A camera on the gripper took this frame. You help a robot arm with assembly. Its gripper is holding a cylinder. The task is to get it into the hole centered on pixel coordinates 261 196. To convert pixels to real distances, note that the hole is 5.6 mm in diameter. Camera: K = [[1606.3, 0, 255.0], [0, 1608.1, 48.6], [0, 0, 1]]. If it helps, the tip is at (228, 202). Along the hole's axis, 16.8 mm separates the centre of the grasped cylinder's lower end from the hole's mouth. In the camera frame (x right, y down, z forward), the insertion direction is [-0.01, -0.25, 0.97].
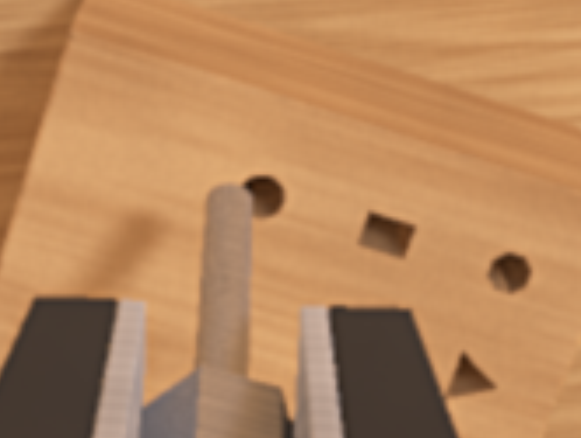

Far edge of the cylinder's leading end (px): (229, 222)
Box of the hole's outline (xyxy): [238, 174, 285, 218]
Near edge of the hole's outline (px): (262, 174)
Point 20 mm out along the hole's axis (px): (263, 259)
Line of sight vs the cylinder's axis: 34°
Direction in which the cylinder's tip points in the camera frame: [0.01, -0.48, 0.88]
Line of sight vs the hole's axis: 19°
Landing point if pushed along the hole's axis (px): (230, 154)
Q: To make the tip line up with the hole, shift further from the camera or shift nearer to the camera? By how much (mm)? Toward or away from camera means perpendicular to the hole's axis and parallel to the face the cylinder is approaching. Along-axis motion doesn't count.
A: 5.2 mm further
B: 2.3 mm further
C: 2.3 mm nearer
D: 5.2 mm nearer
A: A
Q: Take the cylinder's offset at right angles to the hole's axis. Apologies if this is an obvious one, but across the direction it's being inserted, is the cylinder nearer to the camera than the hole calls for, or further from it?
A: nearer
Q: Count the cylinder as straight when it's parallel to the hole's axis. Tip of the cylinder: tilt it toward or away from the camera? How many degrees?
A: Away, 14°
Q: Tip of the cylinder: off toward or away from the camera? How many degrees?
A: Toward, 14°
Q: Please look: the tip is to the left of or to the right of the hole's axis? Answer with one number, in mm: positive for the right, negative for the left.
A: -3.7
